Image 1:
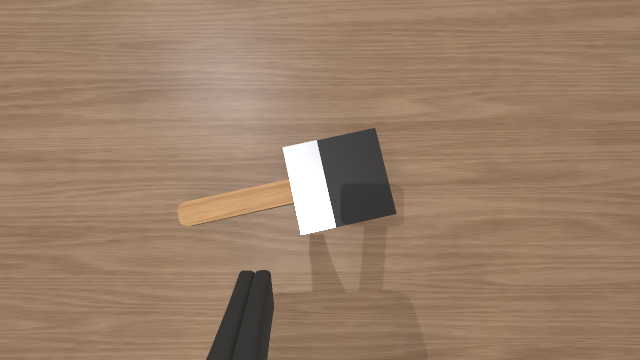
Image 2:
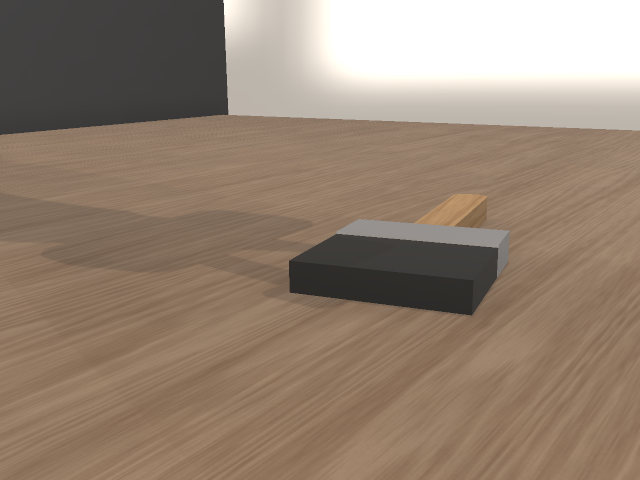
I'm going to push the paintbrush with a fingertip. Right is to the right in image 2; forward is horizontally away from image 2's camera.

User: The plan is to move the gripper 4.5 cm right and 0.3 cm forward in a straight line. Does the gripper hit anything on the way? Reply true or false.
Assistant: false
